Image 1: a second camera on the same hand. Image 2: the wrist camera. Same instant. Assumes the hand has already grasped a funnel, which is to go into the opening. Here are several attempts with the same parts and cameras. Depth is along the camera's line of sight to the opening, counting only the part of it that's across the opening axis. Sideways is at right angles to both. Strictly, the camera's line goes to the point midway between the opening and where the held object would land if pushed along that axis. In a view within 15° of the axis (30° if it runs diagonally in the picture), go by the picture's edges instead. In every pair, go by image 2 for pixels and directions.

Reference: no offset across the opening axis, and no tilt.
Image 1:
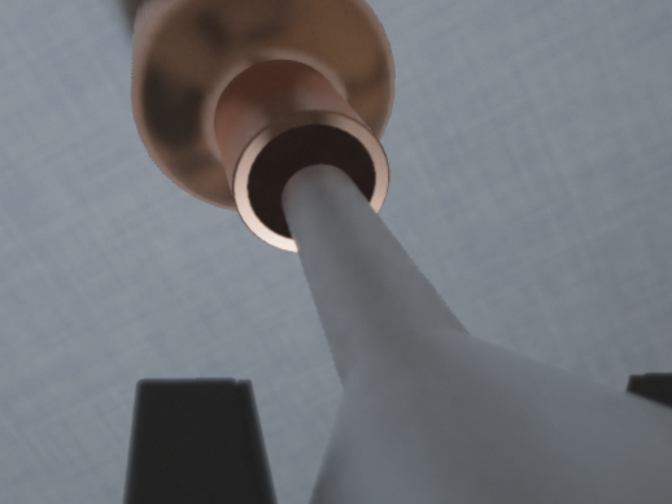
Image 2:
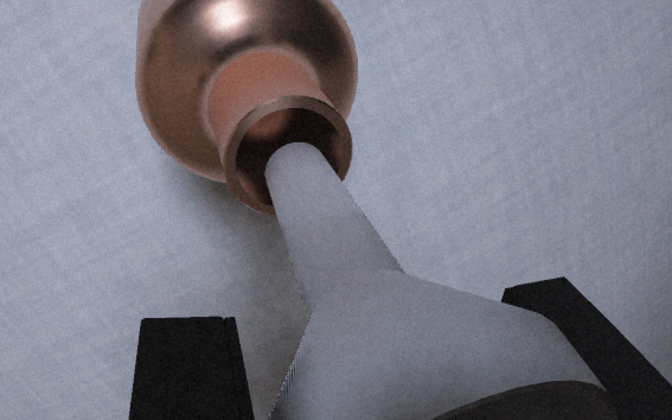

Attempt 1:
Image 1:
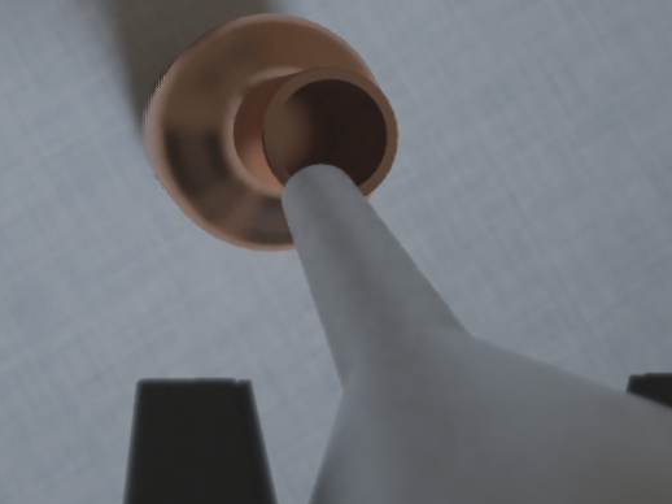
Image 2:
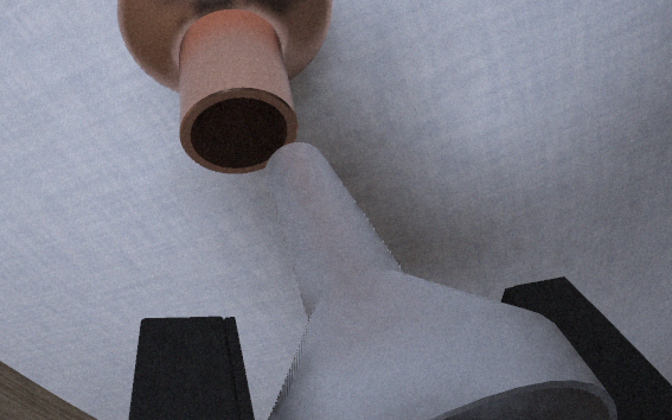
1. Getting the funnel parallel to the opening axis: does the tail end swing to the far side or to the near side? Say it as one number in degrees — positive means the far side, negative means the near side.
20
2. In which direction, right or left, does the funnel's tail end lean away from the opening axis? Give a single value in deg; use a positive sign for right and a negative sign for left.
7
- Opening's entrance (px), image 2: (239, 134)
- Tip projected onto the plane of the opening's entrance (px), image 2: (282, 103)
